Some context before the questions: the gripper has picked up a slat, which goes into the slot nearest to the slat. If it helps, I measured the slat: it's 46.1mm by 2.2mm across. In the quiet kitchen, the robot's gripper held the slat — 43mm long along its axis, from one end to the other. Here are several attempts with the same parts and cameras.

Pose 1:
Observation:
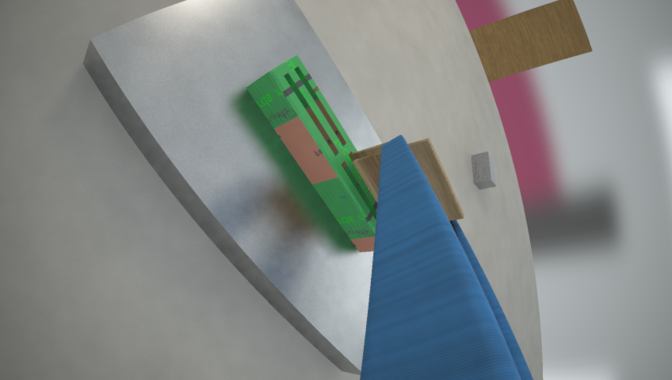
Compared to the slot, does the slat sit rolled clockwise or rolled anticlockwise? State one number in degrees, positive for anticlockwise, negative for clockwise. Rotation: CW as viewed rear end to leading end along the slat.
0
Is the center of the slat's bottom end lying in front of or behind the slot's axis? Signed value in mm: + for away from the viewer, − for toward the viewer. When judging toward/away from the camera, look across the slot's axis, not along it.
0.0
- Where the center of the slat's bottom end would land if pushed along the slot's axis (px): (364, 198)

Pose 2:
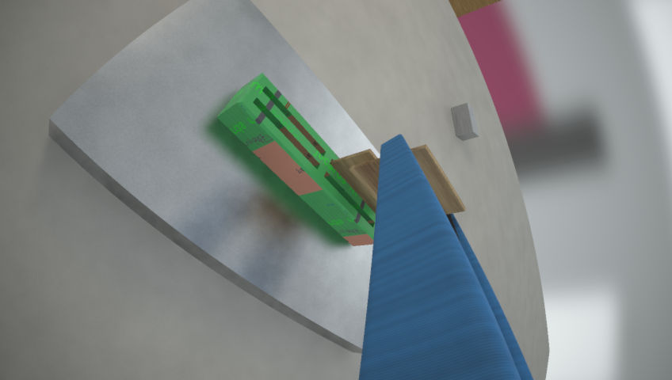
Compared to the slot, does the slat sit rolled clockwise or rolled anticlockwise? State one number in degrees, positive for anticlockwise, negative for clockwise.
0
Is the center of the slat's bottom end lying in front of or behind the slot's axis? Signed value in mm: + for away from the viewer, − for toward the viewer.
0.3
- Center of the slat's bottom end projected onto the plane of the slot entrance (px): (351, 201)

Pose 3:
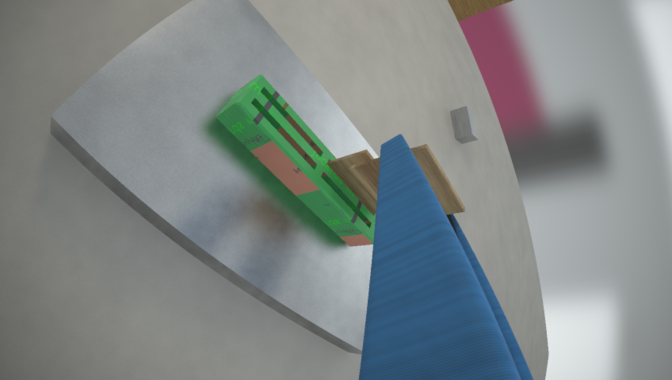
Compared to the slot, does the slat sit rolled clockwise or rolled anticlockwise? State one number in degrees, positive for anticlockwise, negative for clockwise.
0
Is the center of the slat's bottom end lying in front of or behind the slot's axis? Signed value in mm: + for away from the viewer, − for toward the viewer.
0.0
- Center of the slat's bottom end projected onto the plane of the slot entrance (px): (348, 201)

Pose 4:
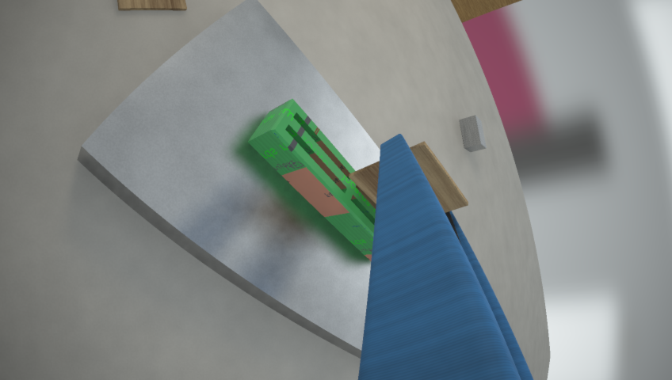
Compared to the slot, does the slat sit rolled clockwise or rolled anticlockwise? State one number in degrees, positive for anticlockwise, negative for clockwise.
2
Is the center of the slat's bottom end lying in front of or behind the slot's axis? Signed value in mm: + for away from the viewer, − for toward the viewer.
-14.1
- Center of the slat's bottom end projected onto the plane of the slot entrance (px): (357, 205)

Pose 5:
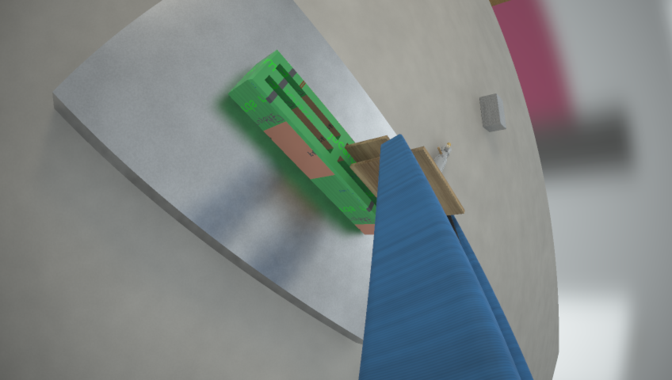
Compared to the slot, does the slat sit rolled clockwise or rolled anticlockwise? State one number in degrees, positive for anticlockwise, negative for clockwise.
0
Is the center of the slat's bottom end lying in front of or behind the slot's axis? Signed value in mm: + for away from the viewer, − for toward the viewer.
4.2
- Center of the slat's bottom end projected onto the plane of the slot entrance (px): (370, 194)
